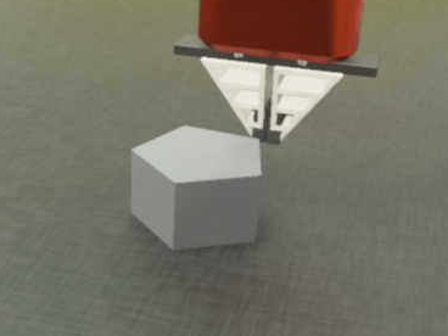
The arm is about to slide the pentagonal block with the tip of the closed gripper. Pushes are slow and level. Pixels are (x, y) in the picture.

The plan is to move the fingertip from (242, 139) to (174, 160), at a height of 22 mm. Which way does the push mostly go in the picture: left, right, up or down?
left

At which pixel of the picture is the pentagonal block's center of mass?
(200, 185)

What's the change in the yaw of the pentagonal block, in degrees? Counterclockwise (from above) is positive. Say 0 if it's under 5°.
18
